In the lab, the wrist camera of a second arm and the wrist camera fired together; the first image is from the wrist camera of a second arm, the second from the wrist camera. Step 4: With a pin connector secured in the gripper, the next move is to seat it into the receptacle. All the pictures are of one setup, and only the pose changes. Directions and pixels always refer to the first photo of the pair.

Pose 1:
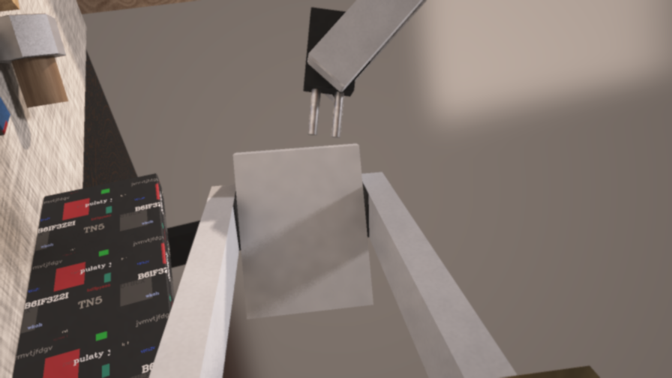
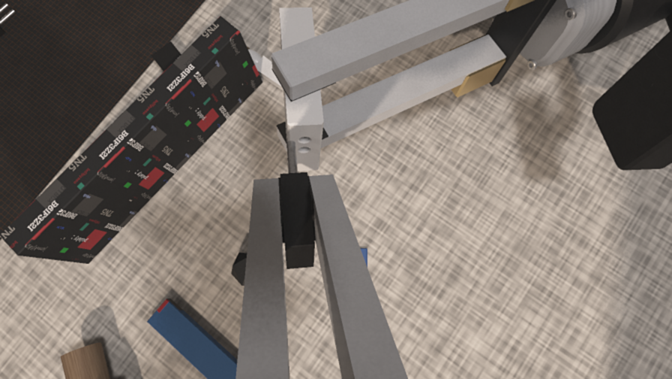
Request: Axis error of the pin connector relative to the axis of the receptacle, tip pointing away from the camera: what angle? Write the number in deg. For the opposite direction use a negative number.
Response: 0
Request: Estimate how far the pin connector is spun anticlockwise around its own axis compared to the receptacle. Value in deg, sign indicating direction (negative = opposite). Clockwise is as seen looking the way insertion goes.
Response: 0
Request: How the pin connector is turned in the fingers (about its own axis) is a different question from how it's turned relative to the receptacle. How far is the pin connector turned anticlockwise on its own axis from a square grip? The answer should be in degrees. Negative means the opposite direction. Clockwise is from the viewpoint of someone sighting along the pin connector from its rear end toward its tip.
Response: 0
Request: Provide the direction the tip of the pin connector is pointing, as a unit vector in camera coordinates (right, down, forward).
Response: [-0.09, 1.00, -0.03]
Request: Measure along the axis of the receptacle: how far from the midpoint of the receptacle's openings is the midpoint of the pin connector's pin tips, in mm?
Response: 4.7 mm

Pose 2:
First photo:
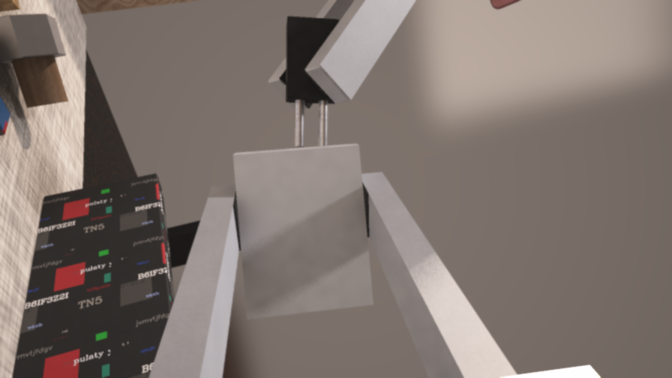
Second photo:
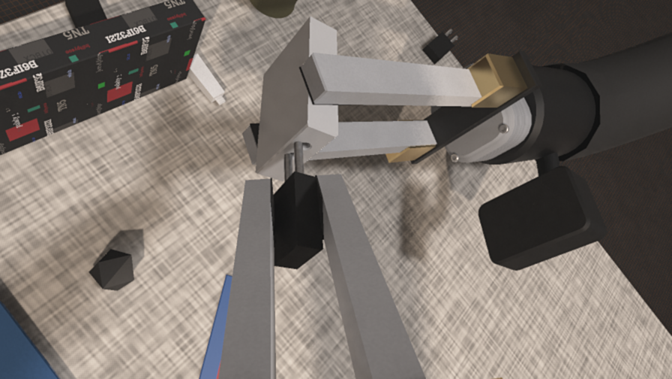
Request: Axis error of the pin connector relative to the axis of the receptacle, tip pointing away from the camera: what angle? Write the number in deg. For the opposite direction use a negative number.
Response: 1
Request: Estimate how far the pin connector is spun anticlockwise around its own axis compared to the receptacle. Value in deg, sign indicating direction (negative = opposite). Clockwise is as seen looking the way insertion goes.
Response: 3
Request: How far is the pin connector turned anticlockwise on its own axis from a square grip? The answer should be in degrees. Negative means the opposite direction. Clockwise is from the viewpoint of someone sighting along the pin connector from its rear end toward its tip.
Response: -28
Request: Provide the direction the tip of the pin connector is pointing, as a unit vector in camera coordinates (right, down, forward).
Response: [-0.01, 1.00, 0.00]
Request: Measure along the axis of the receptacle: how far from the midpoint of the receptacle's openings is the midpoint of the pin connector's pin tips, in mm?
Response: 1.1 mm
